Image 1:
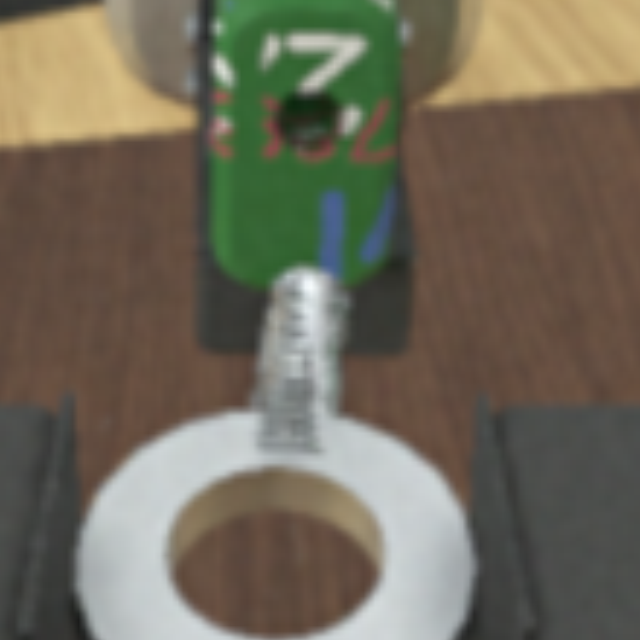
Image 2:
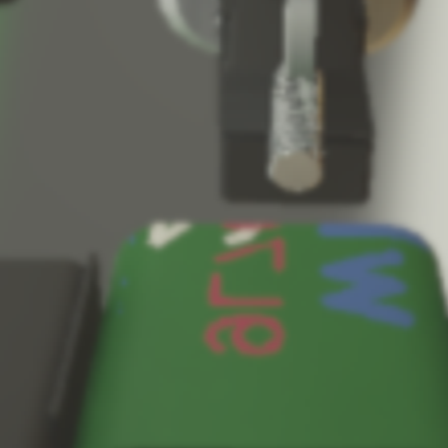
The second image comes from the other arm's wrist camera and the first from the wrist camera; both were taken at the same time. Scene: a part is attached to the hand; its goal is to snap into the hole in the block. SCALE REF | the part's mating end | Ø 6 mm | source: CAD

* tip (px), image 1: (309, 300)
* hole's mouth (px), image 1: (309, 121)
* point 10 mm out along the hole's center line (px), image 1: (312, 184)
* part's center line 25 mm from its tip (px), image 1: (276, 562)
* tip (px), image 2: (296, 172)
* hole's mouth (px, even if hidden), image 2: (242, 283)
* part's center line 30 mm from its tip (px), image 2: (298, 24)
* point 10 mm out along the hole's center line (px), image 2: (245, 217)
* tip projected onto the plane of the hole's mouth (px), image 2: (299, 282)
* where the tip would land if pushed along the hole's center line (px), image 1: (304, 175)
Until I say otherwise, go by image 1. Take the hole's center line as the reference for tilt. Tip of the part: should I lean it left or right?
Left.
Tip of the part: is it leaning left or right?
Right.
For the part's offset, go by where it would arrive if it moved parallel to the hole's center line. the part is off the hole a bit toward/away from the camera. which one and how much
away, 5.4 mm
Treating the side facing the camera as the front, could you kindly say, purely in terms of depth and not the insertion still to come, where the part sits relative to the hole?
Behind it
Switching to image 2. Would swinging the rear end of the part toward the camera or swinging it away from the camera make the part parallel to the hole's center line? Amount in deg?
away, 6°
